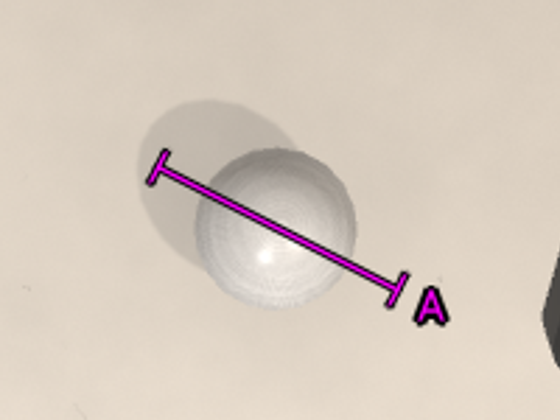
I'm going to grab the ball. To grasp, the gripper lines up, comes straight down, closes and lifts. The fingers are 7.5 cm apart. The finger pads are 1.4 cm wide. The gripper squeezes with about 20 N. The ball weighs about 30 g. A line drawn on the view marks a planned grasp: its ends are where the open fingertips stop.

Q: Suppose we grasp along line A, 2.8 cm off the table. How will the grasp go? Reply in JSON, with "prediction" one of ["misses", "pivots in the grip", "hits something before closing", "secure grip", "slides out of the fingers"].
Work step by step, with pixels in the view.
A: Open fingertips: (158, 167) and (397, 289)
Way in: clear.
The fingers overlap it by 1.8 cm from their tips.
Width at the pads: 4.3 cm
Once gripped, the pads press on it about 10° from head-on.
Weight: about 30 g
Center of mass: (275, 228), 0.1 cm horizontally from the middle of where it's gripped
The pads can hold that.
Answer: {"prediction": "secure grip"}
